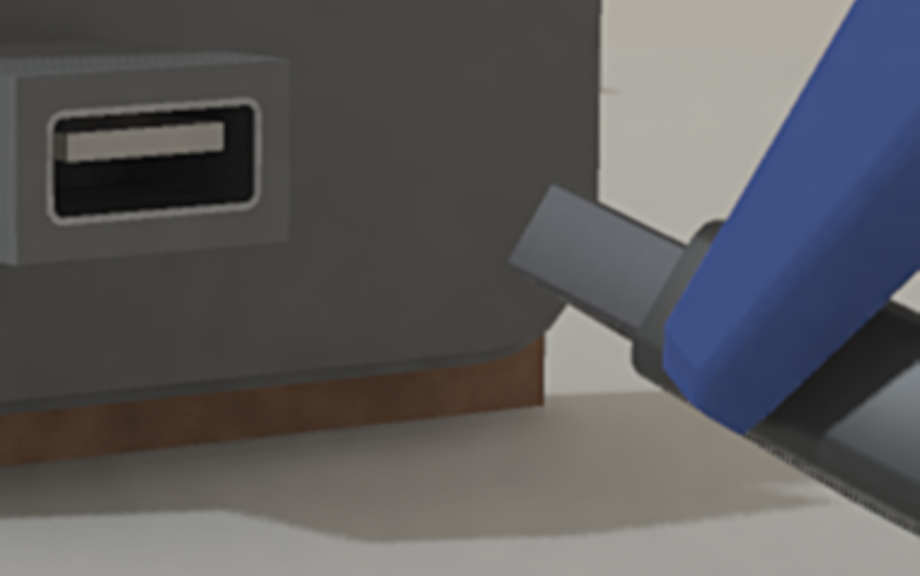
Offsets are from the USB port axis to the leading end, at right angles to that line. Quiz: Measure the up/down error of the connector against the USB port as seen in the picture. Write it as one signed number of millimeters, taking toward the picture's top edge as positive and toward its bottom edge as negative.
-2.0 mm
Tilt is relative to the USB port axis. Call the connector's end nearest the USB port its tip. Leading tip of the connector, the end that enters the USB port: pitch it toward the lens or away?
Away
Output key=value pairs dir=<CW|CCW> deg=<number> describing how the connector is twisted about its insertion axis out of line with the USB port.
dir=CW deg=27.7
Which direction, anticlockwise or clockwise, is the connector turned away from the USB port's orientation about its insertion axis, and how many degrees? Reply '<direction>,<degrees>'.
clockwise,27.7
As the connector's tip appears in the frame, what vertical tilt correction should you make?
Tip tilted down
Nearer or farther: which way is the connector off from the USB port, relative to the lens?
Farther
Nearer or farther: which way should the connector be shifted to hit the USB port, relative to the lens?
Nearer
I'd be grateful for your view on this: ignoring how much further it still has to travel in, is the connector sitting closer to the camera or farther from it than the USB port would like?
farther
